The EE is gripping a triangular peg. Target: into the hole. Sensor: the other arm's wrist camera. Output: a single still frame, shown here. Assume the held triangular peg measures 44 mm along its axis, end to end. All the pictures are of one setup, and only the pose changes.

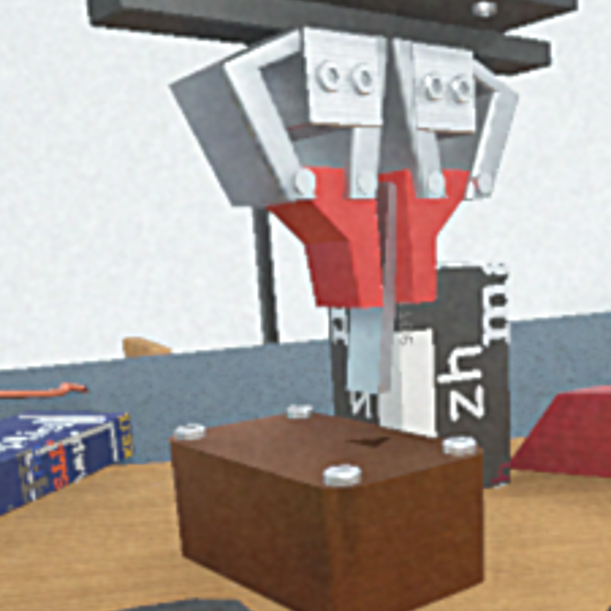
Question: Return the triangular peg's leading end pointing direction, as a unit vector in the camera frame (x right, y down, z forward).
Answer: [-0.06, 0.98, 0.18]
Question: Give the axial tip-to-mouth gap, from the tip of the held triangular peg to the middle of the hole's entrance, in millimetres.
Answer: 10

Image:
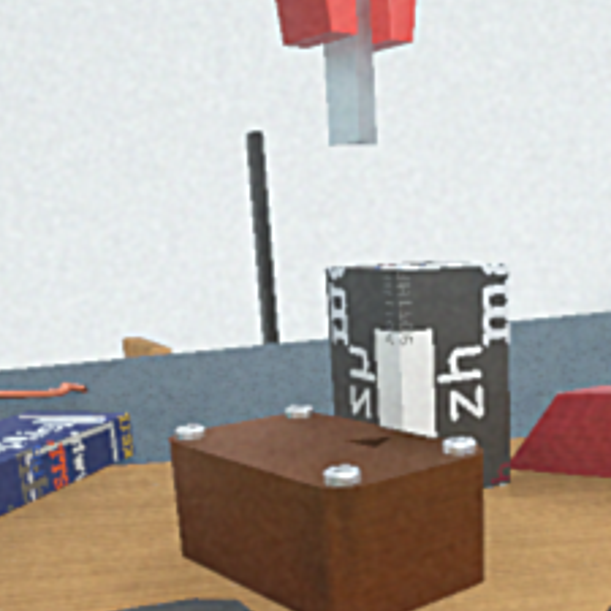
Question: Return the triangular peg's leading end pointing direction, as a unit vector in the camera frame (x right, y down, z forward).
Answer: [0.04, 0.96, 0.27]
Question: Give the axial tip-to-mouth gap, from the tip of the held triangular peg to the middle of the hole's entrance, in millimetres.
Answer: 62

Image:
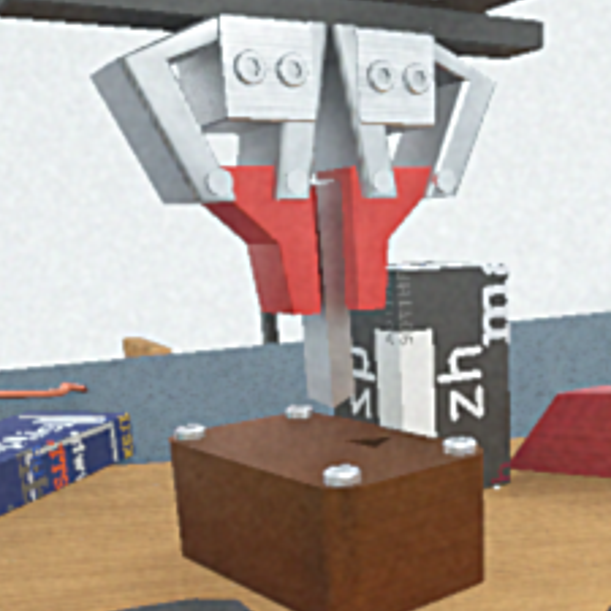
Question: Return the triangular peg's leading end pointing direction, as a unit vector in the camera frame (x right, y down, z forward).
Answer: [0.03, 0.92, 0.38]
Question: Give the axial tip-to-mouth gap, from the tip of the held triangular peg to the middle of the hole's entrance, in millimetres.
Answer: 10

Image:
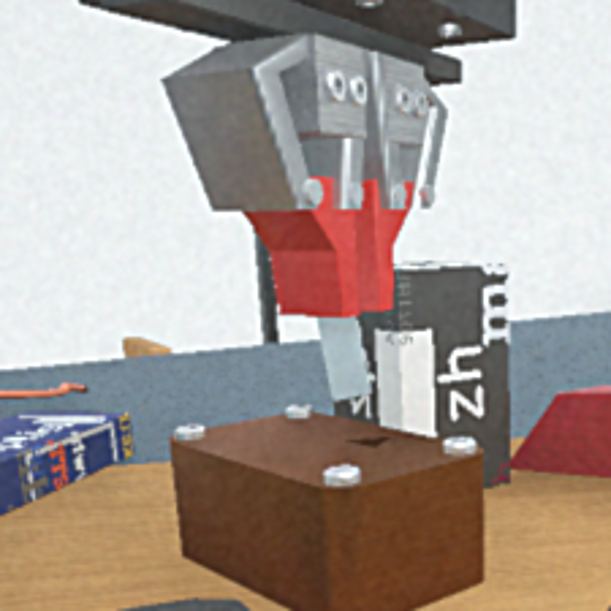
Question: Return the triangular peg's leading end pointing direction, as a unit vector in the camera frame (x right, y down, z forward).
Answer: [0.19, 0.98, 0.08]
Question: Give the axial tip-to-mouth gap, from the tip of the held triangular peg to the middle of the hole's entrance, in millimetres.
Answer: 10

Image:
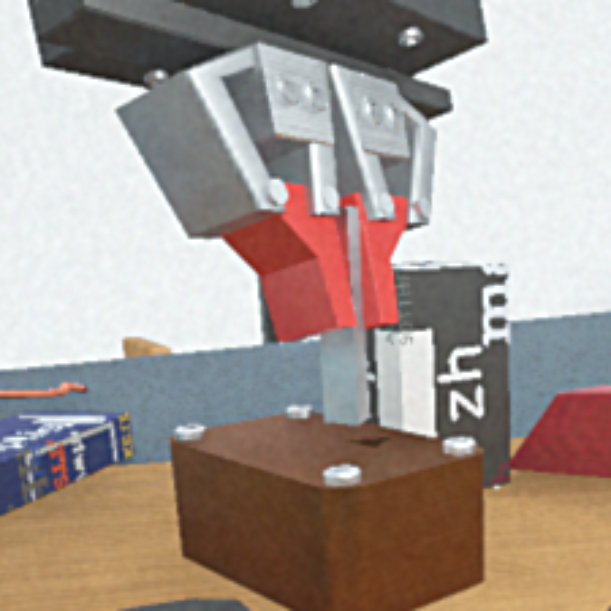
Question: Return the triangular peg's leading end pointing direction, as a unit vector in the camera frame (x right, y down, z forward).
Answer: [0.04, 0.97, 0.24]
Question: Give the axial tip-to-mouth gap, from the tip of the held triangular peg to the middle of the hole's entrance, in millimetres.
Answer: 5
